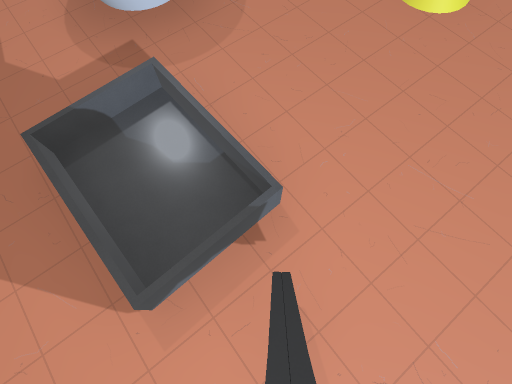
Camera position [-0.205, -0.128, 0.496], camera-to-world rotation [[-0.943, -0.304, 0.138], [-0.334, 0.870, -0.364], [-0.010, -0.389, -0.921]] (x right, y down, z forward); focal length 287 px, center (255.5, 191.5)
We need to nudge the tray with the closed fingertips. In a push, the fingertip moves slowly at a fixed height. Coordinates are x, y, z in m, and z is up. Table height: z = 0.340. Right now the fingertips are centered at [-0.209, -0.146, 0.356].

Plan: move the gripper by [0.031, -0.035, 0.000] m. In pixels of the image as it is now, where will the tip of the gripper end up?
[244, 192]

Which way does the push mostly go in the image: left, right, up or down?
up

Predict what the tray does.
It slides, and turns counterclockwise by about 10° (seen from above).

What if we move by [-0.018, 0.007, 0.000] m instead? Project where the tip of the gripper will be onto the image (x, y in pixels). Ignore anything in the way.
[314, 305]
